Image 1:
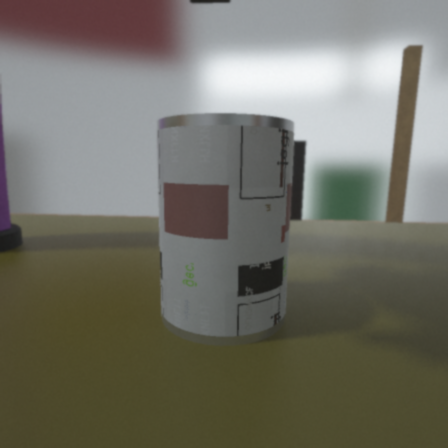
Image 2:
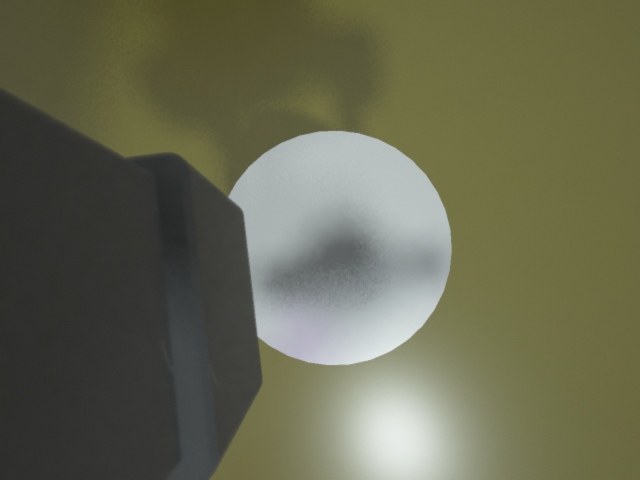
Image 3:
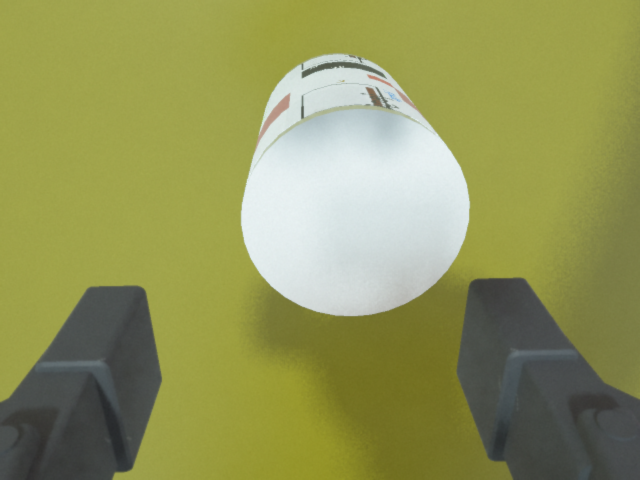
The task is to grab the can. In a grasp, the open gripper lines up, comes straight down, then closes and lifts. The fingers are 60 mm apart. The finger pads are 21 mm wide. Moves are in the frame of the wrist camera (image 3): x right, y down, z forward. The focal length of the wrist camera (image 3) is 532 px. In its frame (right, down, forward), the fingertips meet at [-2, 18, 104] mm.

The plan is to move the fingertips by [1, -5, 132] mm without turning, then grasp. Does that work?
No
